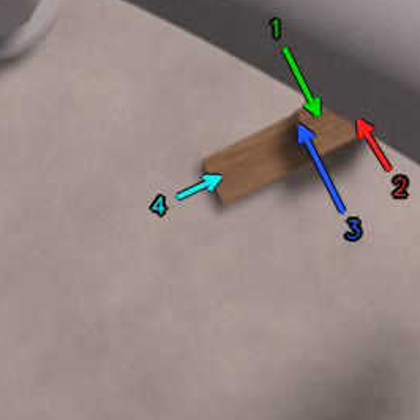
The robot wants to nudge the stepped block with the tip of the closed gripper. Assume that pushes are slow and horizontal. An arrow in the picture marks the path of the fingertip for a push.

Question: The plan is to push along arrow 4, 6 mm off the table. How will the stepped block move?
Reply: It slides along with almost no turn.

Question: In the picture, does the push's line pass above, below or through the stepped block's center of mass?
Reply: Through it

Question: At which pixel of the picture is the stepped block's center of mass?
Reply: (316, 129)

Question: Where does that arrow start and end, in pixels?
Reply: From (179, 196) to (218, 177)
